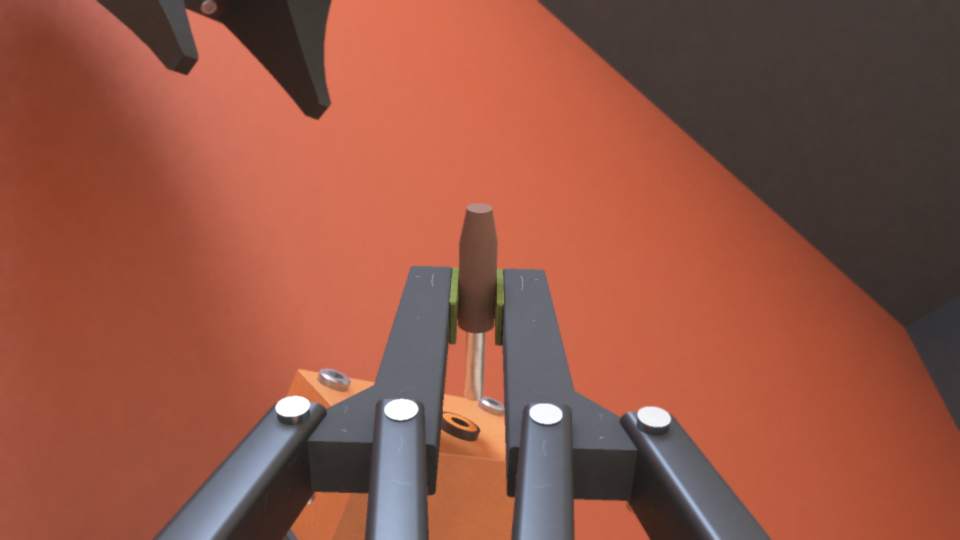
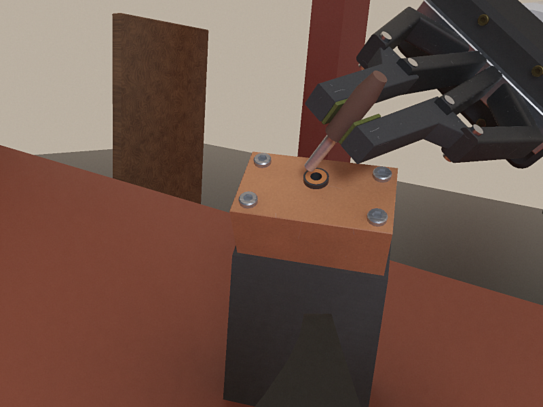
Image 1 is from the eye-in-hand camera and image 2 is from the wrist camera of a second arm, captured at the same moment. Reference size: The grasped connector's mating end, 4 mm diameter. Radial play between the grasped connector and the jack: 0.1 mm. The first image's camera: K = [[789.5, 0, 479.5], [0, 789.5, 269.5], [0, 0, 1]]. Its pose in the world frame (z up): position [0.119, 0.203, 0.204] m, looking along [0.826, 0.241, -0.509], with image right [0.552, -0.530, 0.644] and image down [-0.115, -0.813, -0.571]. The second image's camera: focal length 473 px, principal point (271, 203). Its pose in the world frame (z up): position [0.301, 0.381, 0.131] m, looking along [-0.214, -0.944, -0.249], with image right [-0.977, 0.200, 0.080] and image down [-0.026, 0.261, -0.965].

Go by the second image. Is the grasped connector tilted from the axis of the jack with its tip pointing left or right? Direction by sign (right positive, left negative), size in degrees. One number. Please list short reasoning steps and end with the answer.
Tip at (308, 168)
30 mm back along its center line: (355, 108)
If it were straight, that would be at (308, 97)
The difference has a component of 47.3 px right
At about 3.27 px/mm, that's 47.3 / 3.27 = 14.5 mm
Its rear end leans asin(14.5 / 30) = 29° that way, so its tip points left
Answer: -29
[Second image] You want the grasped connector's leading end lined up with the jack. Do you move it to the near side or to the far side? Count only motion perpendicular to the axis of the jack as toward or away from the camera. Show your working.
The second image: tip at (308, 168), jack at (316, 176)
The first image: tip at (474, 397), jack at (459, 422)
Let g be the gap along the axis, d the offset away from the second image's camera, and s the offset to the right in the second image
s ≈ -2.7 mm
In the second image it looks 2.9 mm out along the axis: 0.71 g + 0.7 d + 0.01 s = 2.9
In the first image it looks 5.9 mm out along the axis: 0.96 g - 0.17 d - 0.23 s = 5.9
Solving: g = 5.3 mm, d = -1.2 mm
Answer: far side
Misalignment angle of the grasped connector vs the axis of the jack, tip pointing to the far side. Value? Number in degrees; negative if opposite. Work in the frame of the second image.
2
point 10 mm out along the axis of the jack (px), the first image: (478, 378)
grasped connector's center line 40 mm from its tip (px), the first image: (479, 223)
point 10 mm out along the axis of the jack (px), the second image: (316, 156)
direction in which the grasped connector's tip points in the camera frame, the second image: [-0.43, 0.57, 0.71]
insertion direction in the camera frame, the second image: [0.06, 0.67, 0.74]
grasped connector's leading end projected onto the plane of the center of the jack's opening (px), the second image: (308, 178)
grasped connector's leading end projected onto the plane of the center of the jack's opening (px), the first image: (464, 419)
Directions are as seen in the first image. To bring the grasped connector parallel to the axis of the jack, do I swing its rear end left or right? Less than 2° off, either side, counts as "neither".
right
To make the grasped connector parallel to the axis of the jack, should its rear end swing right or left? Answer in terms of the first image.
right
